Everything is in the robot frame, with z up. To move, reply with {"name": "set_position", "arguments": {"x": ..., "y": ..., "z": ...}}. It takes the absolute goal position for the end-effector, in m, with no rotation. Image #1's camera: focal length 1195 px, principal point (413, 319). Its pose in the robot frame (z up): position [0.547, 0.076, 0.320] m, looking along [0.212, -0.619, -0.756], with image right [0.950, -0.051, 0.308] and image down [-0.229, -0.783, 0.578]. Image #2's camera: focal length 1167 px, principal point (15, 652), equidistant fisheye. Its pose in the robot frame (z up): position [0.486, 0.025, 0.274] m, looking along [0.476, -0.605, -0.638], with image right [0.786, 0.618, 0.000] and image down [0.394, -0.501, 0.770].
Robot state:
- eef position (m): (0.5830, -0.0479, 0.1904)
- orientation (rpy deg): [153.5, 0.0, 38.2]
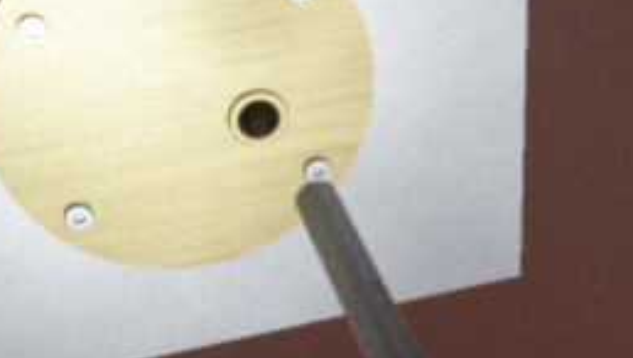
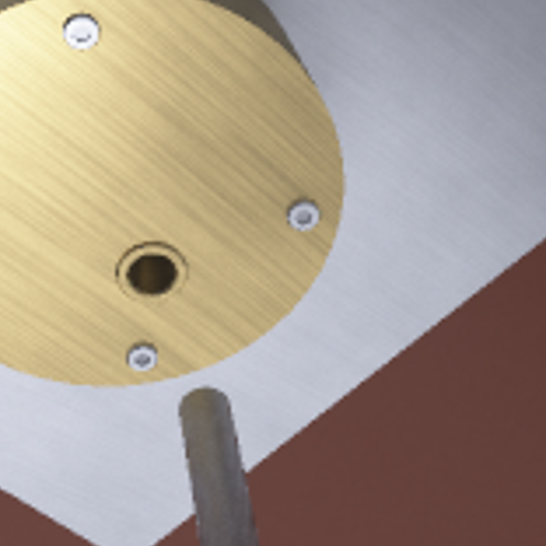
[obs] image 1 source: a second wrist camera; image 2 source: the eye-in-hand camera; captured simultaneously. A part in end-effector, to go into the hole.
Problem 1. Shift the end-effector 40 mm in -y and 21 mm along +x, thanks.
{"name": "set_position", "arguments": {"x": 0.6040, "y": -0.0879, "z": 0.1904}}
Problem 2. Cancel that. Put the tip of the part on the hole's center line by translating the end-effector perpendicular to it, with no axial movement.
{"name": "set_position", "arguments": {"x": 0.5803, "y": -0.0519, "z": 0.1904}}
